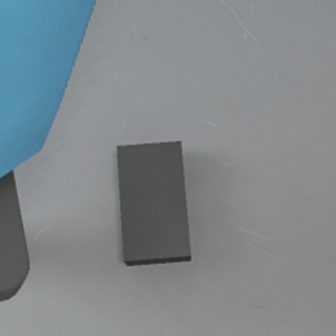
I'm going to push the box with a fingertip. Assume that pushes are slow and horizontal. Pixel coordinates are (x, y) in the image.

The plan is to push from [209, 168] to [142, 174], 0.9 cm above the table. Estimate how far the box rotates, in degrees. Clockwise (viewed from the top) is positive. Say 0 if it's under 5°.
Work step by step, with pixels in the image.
In the image, it goes mostly left.
The center of mass is at [154, 203].
The push's line passes above the center of mass.
Pushing left, above the center of mass, turns it counterclockwise.
Answer: -38
